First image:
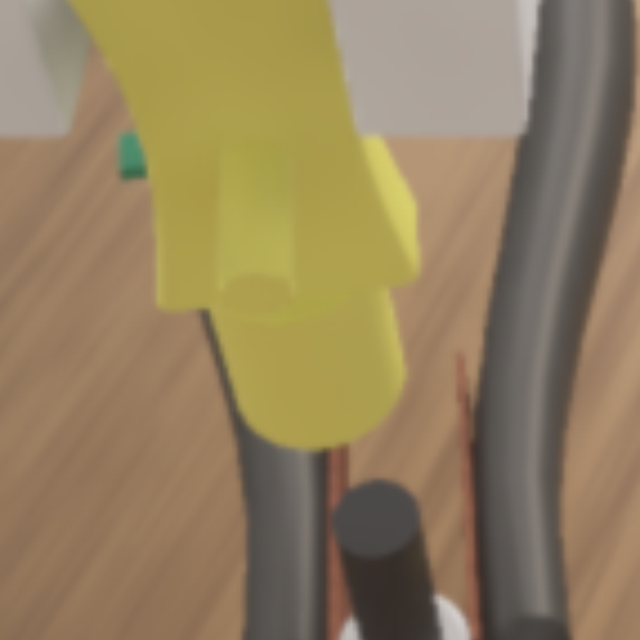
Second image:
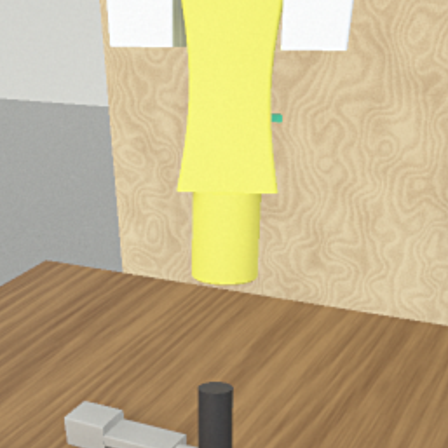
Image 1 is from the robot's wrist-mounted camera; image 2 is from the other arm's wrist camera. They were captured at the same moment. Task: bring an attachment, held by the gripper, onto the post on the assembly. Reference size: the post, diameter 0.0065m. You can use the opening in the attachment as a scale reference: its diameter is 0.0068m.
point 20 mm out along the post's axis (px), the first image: [344, 372]
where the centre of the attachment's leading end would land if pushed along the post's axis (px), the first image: [354, 525]
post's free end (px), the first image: [375, 517]

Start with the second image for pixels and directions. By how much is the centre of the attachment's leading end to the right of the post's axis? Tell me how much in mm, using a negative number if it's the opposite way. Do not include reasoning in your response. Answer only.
+1.6
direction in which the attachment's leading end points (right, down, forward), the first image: [0.00, 0.65, 0.76]

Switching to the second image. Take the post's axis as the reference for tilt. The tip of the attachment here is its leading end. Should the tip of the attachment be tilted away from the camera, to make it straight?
No

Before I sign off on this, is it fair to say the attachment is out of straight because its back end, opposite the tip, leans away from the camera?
No
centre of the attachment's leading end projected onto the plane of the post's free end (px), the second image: [224, 386]
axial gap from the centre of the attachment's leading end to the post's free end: 19.9 mm

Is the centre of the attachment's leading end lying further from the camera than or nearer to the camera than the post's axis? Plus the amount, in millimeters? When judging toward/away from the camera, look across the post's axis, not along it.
further, 0.5 mm
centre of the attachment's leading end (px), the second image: [224, 277]
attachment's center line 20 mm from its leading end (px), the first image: [273, 196]
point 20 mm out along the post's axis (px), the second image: [215, 277]
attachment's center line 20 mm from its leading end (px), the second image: [228, 152]
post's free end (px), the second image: [215, 387]
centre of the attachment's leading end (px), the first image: [321, 381]

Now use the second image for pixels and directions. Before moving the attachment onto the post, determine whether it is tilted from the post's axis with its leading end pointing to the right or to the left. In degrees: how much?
left, 1°
